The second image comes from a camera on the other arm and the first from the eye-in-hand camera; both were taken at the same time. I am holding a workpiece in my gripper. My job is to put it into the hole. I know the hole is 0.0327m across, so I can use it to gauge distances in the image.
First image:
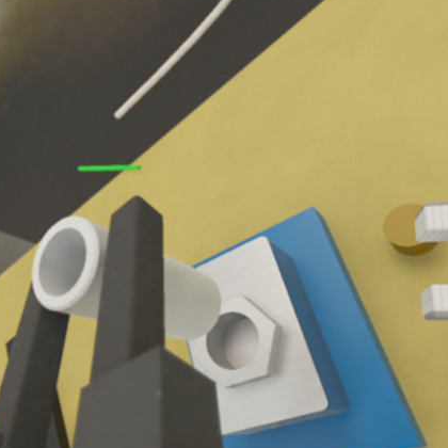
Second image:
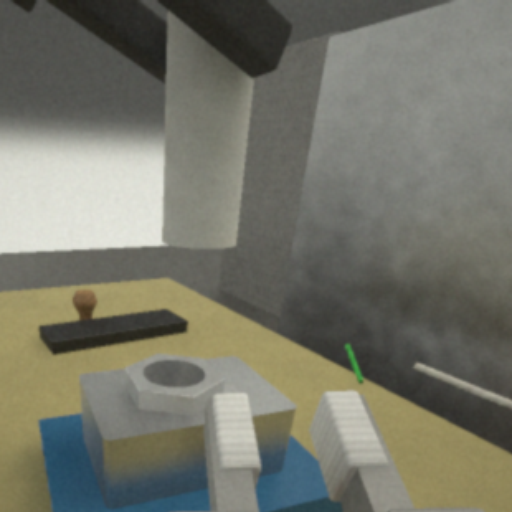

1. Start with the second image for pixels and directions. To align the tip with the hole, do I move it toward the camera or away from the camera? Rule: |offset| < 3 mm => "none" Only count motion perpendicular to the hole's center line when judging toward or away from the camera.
away
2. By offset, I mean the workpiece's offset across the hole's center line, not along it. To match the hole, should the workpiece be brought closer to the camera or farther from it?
Farther
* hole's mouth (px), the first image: [231, 340]
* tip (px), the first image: [189, 305]
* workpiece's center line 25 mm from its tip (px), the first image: [155, 293]
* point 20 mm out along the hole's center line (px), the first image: [213, 335]
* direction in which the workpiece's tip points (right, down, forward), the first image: [0.65, 0.25, 0.71]
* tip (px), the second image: [198, 242]
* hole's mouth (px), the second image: [174, 372]
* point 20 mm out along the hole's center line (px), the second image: [175, 336]
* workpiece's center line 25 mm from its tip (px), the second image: [203, 174]
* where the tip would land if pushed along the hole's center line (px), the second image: [188, 385]
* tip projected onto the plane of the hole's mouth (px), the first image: [255, 328]
